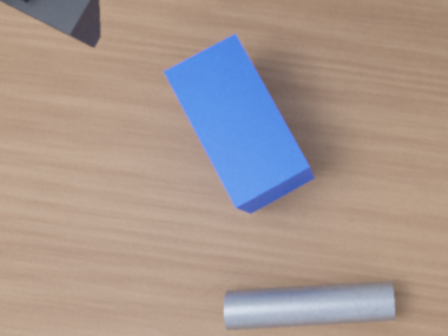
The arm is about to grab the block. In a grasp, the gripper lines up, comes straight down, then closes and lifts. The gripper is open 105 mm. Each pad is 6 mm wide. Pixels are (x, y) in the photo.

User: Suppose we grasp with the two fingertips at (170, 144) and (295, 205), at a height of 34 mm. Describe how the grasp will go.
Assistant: It slips out as the fingers close.
